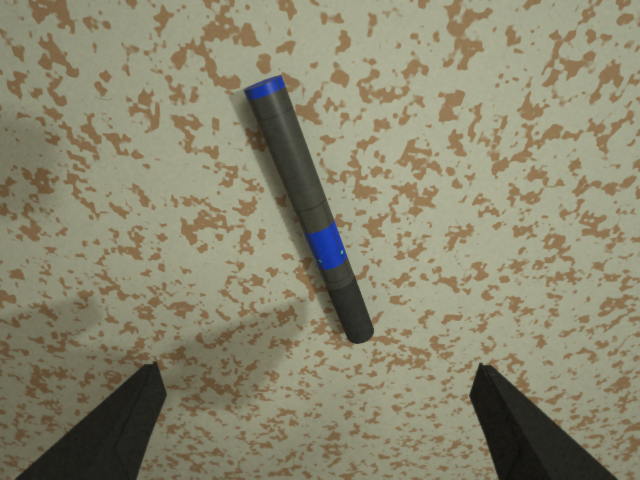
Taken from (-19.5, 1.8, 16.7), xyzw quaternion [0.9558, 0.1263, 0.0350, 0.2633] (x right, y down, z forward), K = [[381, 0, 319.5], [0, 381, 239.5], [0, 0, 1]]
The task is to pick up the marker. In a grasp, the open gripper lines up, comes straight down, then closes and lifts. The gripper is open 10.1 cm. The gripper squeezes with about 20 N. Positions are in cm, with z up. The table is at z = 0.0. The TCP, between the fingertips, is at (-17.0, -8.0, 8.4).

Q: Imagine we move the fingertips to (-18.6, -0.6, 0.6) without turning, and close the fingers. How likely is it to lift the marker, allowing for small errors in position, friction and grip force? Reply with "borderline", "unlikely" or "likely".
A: likely

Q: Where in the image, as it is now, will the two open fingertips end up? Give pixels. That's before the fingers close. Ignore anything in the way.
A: (199, 88) and (453, 89)

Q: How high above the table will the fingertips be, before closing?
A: 0.6 cm

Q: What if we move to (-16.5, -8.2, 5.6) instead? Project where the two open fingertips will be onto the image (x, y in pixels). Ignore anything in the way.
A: (198, 323) and (457, 324)

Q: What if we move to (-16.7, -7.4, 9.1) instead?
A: (161, 386) and (498, 387)

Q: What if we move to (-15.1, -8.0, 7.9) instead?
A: (222, 376) and (518, 377)

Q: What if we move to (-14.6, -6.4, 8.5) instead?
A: (241, 358) and (568, 359)

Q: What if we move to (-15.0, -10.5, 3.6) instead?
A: (236, 336) and (451, 337)

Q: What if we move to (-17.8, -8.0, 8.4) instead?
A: (134, 373) and (449, 374)

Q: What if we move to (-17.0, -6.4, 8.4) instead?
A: (165, 343) and (498, 344)
